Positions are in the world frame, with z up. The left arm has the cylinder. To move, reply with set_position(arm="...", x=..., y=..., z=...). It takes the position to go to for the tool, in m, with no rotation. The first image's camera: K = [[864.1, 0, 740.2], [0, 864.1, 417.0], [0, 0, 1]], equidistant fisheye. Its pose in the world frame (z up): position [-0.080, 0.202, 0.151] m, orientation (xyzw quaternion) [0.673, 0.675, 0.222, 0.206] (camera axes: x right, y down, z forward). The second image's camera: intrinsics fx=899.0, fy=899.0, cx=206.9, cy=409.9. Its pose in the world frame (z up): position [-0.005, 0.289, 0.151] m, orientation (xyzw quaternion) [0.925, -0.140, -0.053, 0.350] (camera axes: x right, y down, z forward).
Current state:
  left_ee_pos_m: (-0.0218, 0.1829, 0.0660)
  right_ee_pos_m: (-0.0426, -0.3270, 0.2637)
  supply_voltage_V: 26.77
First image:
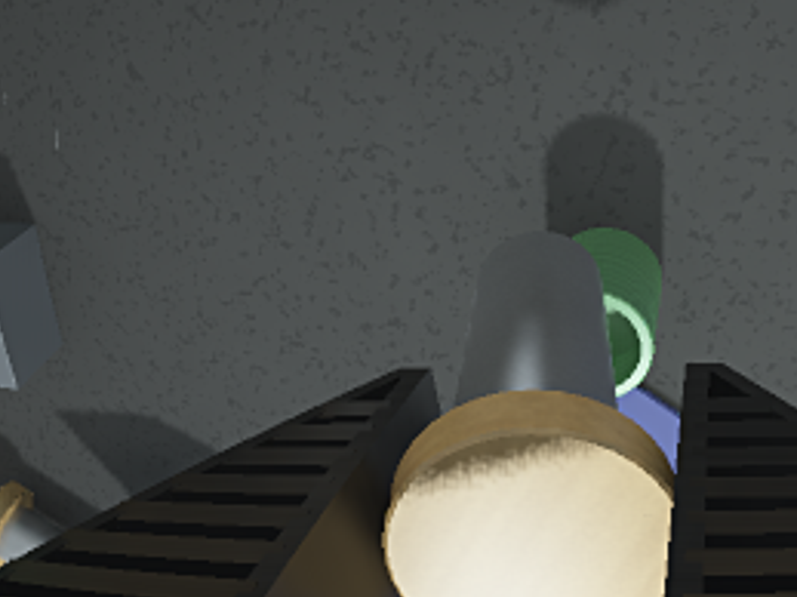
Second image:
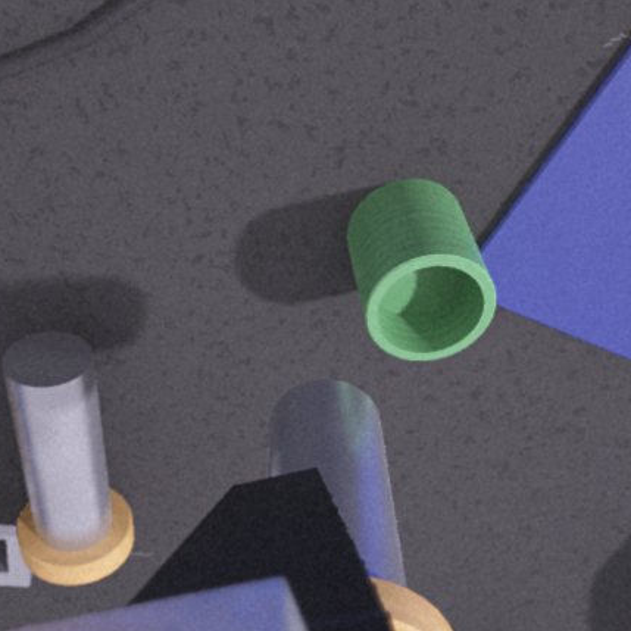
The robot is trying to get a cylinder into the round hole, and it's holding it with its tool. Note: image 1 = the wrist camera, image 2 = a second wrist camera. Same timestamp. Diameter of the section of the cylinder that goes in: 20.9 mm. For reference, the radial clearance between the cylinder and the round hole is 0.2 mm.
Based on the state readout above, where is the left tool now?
(-0.0218, 0.1829, 0.0660)
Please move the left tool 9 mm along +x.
set_position(arm="left", x=-0.0128, y=0.1829, z=0.0660)
